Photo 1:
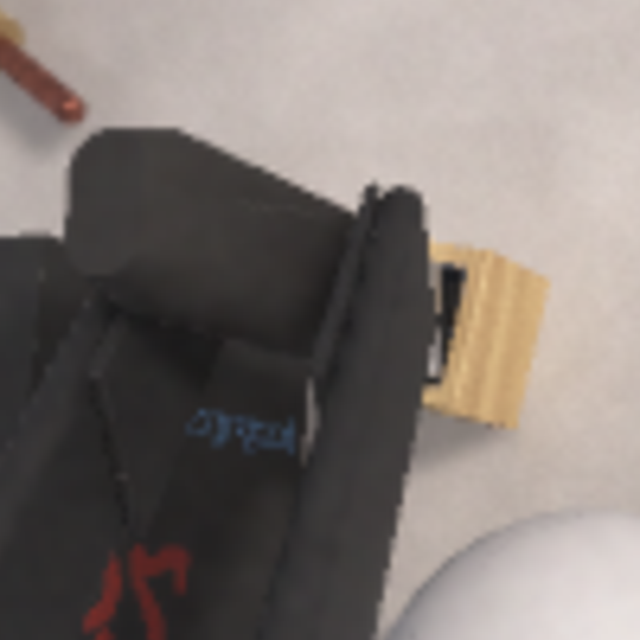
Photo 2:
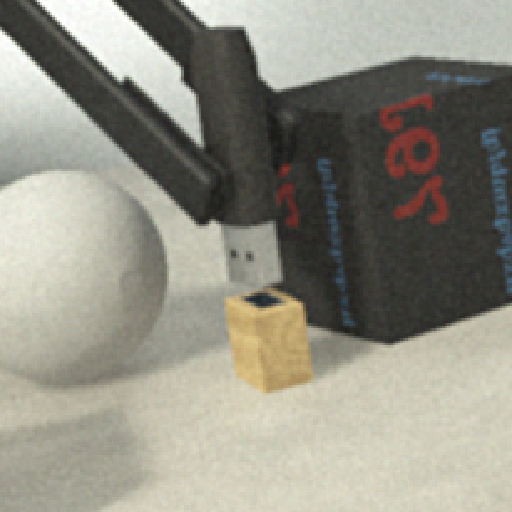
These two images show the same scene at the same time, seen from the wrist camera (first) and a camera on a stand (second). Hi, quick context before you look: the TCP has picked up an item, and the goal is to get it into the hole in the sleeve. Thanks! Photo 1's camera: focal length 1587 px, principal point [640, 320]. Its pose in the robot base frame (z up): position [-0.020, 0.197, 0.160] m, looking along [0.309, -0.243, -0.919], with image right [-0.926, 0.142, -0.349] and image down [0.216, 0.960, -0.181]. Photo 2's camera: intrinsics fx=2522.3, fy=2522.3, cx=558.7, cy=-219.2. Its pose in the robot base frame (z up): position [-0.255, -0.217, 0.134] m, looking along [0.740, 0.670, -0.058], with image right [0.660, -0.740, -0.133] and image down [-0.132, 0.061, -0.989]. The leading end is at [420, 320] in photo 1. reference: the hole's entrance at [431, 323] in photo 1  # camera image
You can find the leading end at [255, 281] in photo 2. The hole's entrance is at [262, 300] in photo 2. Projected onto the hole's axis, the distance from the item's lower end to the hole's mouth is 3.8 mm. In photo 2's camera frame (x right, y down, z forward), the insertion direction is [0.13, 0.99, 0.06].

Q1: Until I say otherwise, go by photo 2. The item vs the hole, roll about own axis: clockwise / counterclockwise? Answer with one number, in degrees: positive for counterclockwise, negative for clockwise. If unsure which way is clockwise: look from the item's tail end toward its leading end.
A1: 15
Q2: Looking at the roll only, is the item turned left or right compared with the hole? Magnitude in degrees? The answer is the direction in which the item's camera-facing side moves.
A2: Right, 15 degrees
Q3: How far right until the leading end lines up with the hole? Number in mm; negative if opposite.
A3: 1
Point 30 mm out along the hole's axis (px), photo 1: [270, 261]
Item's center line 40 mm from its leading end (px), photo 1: [178, 229]
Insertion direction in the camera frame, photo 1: [0.35, 0.18, 0.92]
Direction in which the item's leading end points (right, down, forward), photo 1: [0.35, 0.18, 0.92]
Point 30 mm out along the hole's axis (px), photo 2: [240, 146]
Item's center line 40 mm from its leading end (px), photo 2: [226, 75]
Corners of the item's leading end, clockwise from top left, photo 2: [228, 281], [247, 275], [283, 281], [263, 288]
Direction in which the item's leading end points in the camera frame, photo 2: [0.13, 0.99, 0.06]
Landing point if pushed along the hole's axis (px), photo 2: [258, 301]
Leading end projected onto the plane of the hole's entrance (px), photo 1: [437, 327]
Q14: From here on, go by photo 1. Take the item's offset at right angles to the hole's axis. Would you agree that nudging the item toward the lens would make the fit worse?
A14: Yes
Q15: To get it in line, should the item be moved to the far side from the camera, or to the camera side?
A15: To the far side from the camera, 1 mm.
